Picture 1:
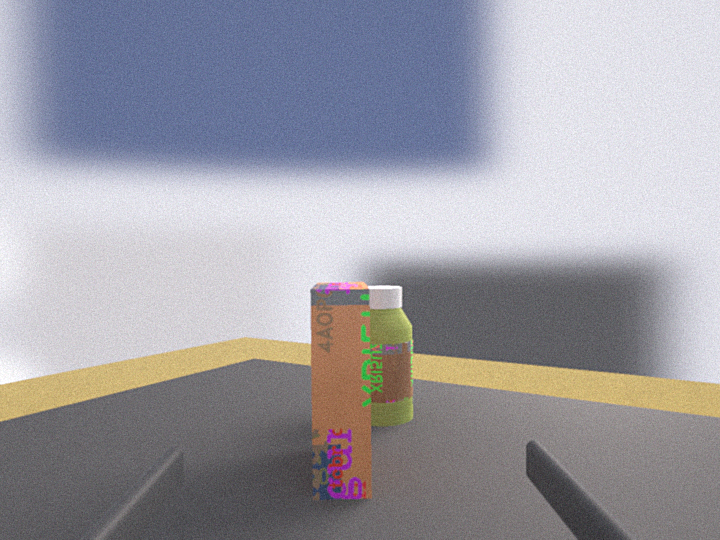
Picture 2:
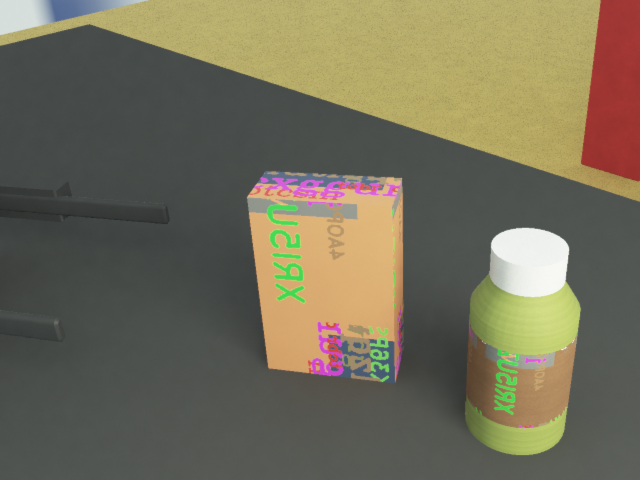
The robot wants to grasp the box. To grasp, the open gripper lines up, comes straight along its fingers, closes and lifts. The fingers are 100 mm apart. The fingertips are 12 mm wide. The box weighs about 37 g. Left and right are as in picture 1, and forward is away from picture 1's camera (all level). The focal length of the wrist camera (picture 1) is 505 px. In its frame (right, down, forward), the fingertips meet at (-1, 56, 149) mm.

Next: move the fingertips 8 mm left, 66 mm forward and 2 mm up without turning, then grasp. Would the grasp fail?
Yes.

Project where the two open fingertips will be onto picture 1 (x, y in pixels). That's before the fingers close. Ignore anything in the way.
(219, 396) and (454, 393)

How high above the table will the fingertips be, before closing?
48 mm
